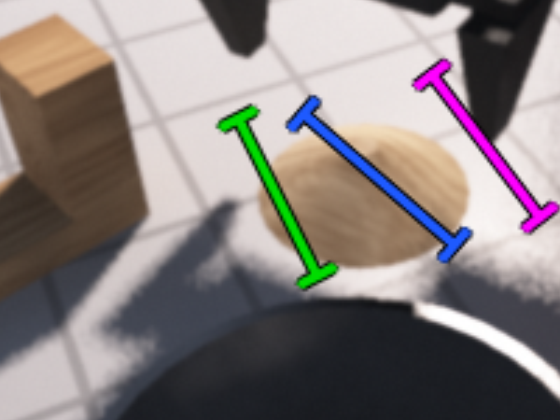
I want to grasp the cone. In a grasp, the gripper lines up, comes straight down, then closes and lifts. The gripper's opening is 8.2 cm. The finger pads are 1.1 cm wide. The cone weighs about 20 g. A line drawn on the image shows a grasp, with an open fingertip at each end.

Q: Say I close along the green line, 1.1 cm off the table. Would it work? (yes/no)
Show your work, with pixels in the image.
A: Open fingertips: [238, 118] and [317, 275]
Way in: clear.
Between the pads: nothing. They close 0.3 cm short of it.
Answer: no
